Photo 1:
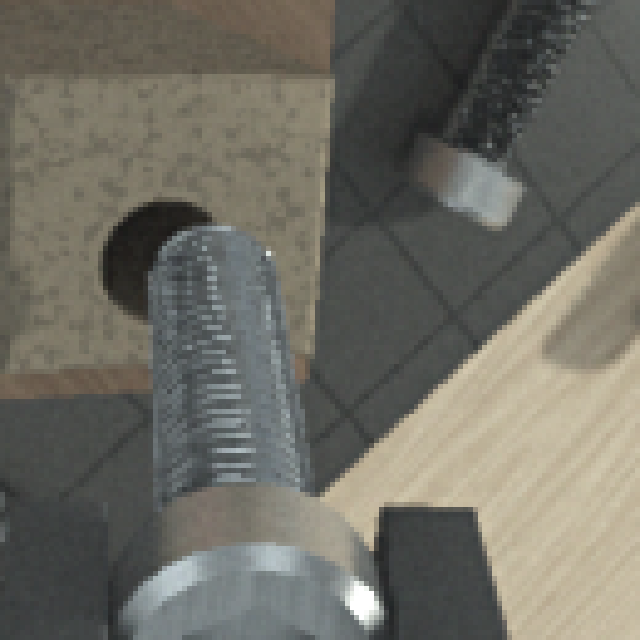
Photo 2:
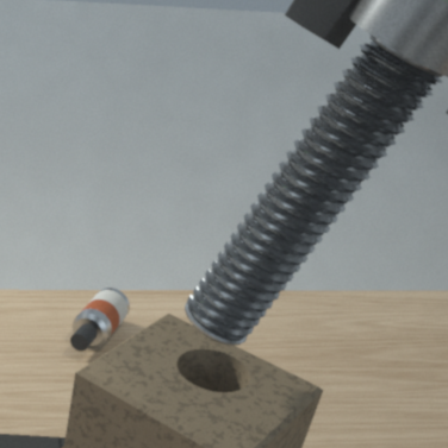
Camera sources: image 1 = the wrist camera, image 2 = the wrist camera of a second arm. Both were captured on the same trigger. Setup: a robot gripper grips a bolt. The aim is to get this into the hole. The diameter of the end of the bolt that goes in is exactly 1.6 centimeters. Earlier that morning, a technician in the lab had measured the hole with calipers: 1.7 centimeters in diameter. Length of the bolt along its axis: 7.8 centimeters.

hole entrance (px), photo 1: (164, 262)
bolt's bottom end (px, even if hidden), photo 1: (213, 280)
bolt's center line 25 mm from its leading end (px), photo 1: (223, 378)
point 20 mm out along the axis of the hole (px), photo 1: (215, 307)
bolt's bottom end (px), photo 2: (213, 323)
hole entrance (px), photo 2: (213, 369)
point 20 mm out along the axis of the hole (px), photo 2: (232, 297)
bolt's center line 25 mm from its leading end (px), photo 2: (277, 235)
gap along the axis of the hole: 12 mm
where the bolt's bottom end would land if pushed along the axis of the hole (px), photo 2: (202, 367)
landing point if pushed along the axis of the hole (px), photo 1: (181, 253)

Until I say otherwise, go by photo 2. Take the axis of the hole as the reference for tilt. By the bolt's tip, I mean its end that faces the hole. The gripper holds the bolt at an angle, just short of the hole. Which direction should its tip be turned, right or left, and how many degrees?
Right, 18 degrees

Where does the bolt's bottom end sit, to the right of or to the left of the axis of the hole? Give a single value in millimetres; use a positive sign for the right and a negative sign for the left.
-3

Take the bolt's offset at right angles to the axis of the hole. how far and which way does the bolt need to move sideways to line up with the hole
3 mm right

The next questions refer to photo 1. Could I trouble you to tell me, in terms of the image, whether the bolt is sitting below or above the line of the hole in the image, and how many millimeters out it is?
Above, 1 mm
